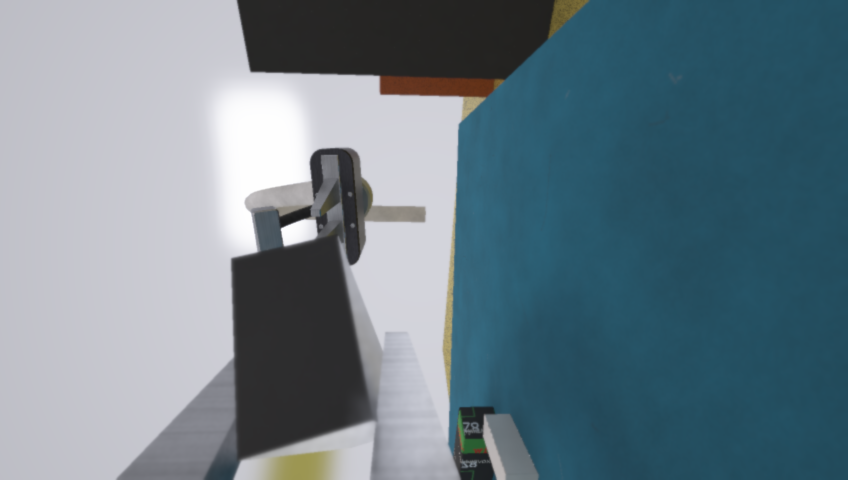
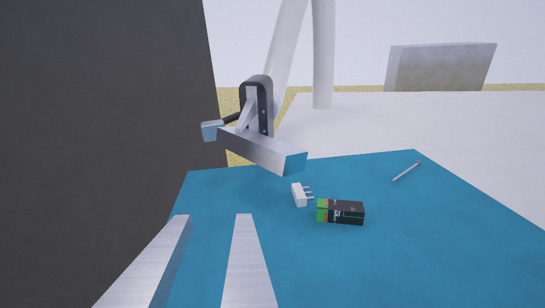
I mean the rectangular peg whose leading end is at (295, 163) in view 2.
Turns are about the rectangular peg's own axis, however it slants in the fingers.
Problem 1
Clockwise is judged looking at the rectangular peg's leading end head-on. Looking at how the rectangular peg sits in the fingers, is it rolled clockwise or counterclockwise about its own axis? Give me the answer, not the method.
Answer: clockwise
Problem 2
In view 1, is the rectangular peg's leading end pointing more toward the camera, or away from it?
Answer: away
